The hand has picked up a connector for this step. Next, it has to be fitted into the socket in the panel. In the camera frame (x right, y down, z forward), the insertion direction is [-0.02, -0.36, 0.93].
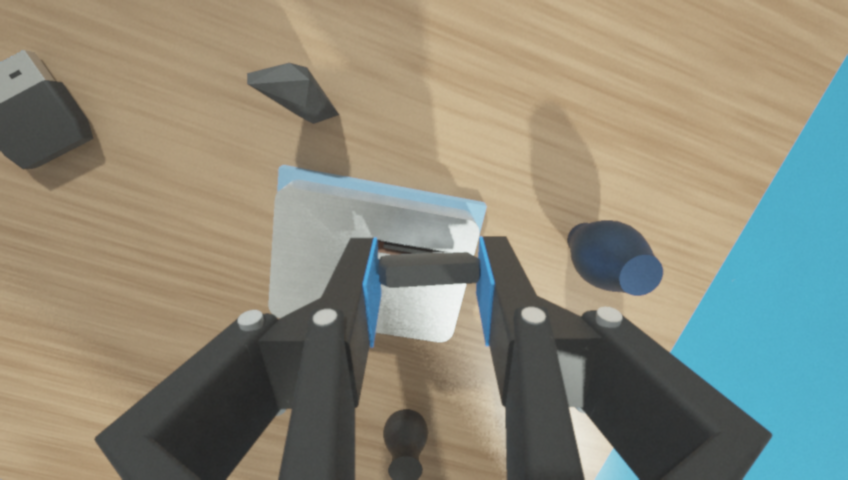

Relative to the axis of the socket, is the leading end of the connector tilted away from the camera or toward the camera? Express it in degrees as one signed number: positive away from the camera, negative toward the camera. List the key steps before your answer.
Leading end at (422, 259)
20 mm back along its center line: (429, 269)
If it were straight, that would be at (423, 286)
The difference has a component of 16.5 px toward the camera
At about 3.06 px/mm, that's 16.5 / 3.06 = 5.4 mm
Its tail end leans asin(5.4 / 20) = 16° that way, so its leading end points away from the camera
Final answer: 16

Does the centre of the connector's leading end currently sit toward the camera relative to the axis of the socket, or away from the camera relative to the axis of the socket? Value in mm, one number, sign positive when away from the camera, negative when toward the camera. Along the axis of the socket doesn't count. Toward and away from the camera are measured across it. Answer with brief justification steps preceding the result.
Leading end at (422, 259), socket at (412, 252)
Gap along the axis ≈ 4.1 mm
Pushed straight in, it lands at (422, 254)
Its miss has a component of 2.4 px away from the camera
Scale that way ≈ 2.61 px/mm
Offset = 2.4 / 2.61 = 0.9 mm
Final answer: 0.9

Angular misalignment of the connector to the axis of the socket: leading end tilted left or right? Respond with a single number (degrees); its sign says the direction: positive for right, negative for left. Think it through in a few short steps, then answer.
Leading end at (422, 259)
20 mm back along its center line: (429, 269)
If it were straight, that would be at (423, 286)
The difference has a component of 5.5 px right
At about 3.42 px/mm, that's 5.5 / 3.42 = 1.6 mm
Its tail end leans asin(1.6 / 20) = 5° that way, so its leading end points left
Final answer: -5

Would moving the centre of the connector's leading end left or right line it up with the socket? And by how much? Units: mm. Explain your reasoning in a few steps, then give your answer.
Leading end at (422, 259), socket at (412, 252)
Gap along the axis ≈ 4.1 mm
Pushed straight in, it lands at (422, 254)
Its miss has a component of 9.6 px right
Scale that way ≈ 2.85 px/mm
Offset = 9.6 / 2.85 = 3.4 mm
Final answer: left, 3.4 mm

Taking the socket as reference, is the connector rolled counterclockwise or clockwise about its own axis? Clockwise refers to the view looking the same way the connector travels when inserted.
counterclockwise

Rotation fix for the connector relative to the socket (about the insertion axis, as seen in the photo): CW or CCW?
CW
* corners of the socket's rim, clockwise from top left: (376, 239), (450, 252), (447, 264), (374, 251)
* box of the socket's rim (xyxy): [374, 239, 450, 264]
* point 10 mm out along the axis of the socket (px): (412, 264)
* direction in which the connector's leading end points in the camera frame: [-0.10, -0.10, 0.99]
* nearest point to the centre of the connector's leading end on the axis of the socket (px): (412, 256)
